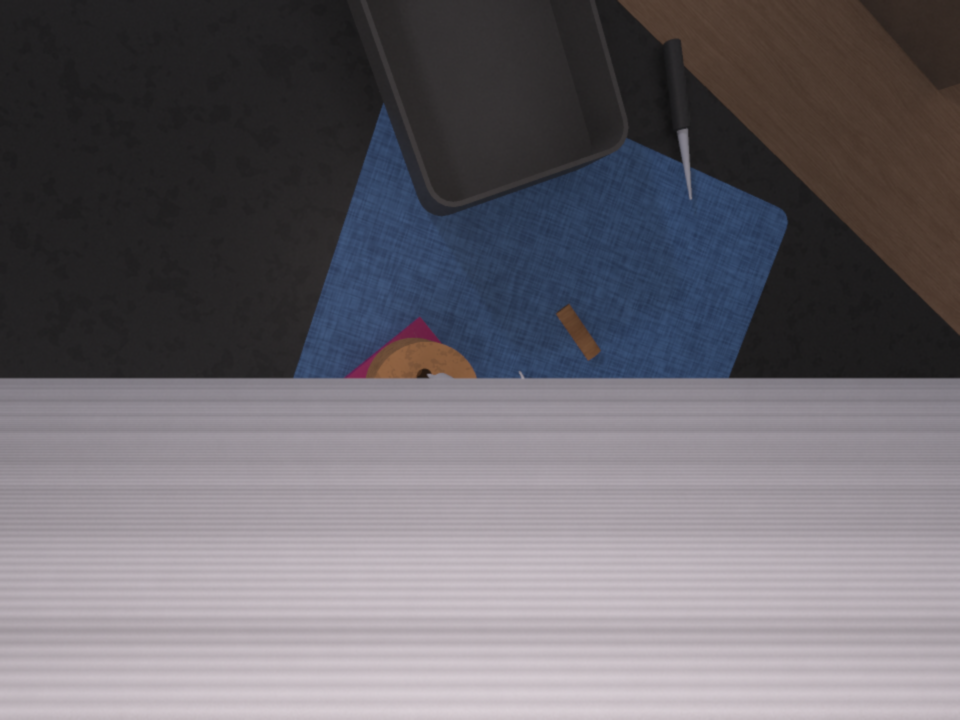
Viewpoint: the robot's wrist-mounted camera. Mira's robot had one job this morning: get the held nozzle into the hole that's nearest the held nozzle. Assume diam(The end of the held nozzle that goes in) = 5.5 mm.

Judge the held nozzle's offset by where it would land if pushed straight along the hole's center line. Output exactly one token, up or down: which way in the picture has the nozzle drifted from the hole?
up
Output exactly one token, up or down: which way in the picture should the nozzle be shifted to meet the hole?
down
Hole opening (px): (424, 376)
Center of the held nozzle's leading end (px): (428, 374)
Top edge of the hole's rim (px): (424, 368)
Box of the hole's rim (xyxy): [416, 368, 432, 384]
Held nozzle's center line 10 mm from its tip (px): (432, 377)
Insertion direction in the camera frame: [-0.26, -0.08, 0.96]
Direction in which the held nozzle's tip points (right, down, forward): [-0.26, -0.08, 0.96]
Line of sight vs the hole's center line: 12°
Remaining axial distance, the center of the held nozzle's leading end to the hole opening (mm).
Can't tell exactly from nearly end-on: probably 0 to 16 mm. A look from the side would settle it.
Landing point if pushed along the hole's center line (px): (424, 372)
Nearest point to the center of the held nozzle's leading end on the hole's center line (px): (428, 378)
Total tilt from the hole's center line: 0°
